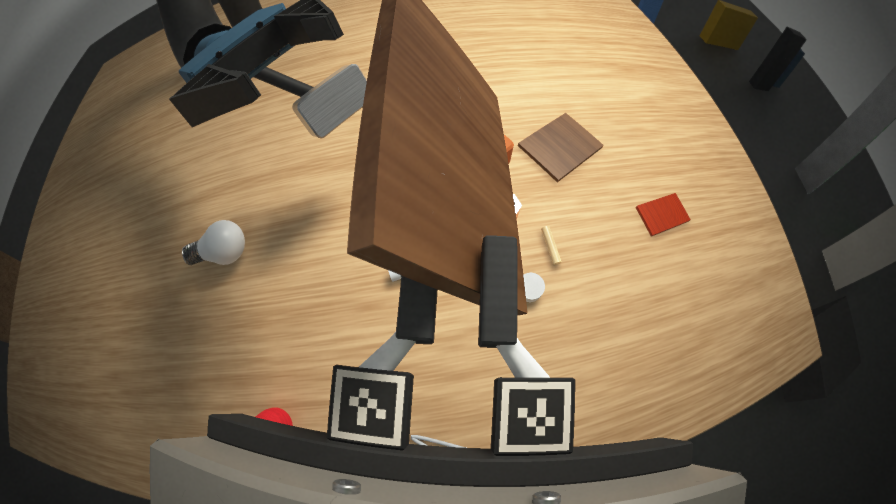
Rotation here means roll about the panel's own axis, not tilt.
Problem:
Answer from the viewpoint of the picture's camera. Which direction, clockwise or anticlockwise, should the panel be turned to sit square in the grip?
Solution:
Clockwise

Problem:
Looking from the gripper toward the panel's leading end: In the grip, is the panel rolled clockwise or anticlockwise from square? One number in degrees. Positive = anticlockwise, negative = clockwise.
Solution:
+31

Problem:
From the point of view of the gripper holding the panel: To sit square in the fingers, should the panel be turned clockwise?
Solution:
Yes

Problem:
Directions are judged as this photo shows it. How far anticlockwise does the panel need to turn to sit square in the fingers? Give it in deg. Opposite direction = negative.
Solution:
-31

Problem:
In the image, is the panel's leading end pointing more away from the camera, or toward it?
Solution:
Away
